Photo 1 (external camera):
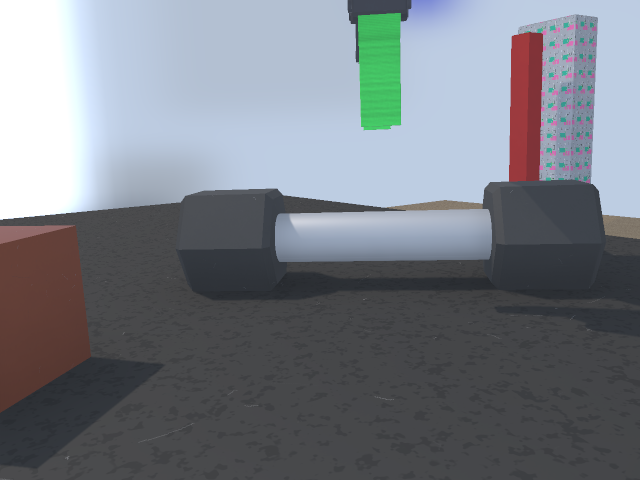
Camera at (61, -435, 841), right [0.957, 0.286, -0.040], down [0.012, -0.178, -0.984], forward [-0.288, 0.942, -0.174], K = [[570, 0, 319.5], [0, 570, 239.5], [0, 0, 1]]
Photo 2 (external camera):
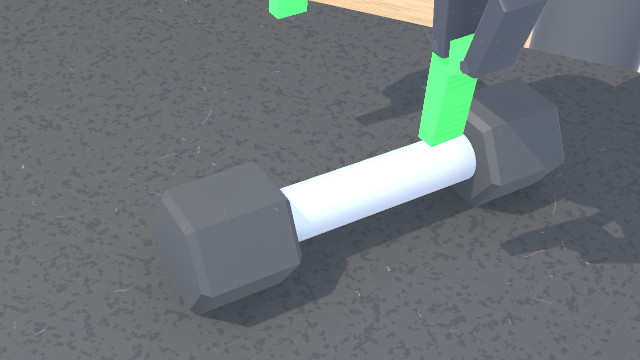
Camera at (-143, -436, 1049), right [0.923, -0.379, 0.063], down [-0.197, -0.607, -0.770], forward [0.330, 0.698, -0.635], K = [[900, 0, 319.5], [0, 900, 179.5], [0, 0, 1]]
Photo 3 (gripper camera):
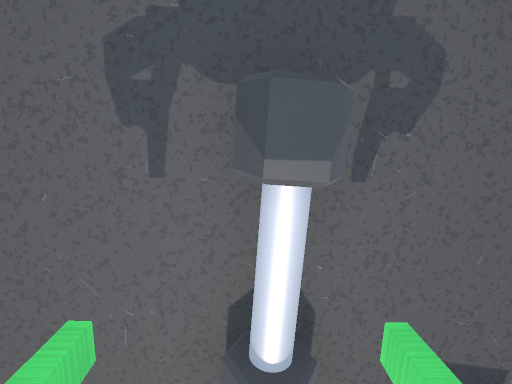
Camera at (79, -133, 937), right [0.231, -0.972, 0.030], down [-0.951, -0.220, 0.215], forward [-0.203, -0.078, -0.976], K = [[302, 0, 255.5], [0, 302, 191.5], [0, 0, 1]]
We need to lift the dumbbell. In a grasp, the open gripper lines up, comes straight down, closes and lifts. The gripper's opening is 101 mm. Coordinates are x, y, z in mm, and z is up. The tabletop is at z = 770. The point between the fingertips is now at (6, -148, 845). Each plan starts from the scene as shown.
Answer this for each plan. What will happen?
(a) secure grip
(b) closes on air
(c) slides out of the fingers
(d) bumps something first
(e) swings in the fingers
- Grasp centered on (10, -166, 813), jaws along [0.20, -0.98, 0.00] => b
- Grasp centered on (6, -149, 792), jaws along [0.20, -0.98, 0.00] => a
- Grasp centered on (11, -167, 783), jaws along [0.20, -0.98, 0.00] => a
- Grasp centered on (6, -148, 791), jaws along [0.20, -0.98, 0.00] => a
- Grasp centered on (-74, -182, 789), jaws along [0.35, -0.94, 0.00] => e
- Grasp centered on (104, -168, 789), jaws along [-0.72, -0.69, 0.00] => c
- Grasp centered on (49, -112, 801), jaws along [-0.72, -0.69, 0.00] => d
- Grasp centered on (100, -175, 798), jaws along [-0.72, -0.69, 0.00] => c
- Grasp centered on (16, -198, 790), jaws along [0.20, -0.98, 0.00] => a
